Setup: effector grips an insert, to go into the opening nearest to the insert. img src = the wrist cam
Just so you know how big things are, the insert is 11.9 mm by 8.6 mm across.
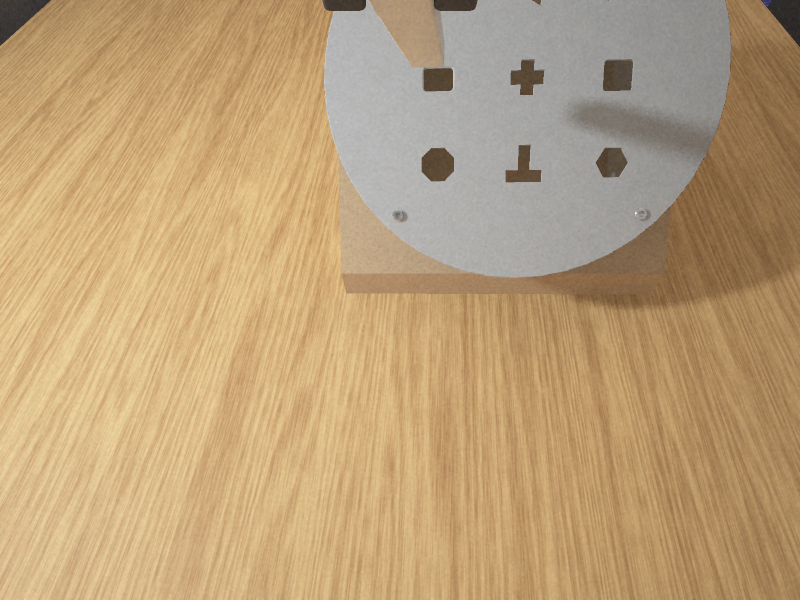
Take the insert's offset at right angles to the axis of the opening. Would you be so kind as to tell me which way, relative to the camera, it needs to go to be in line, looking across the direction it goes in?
Away from the camera
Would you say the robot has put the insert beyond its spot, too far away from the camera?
No
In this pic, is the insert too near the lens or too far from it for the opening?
Too near
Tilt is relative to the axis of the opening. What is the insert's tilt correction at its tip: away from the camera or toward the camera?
The tip needs 10° toward the camera.
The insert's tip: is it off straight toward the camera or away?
Away, by 10°.
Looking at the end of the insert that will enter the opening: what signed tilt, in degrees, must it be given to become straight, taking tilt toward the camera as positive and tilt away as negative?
10°
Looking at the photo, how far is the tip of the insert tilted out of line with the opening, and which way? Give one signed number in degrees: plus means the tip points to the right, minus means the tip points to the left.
3°
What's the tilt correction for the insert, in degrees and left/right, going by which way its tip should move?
3° left
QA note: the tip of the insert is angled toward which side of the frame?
Right
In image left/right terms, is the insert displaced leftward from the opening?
Yes
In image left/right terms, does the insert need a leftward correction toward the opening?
No
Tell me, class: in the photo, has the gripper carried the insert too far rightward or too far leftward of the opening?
It has carried it too far leftward.
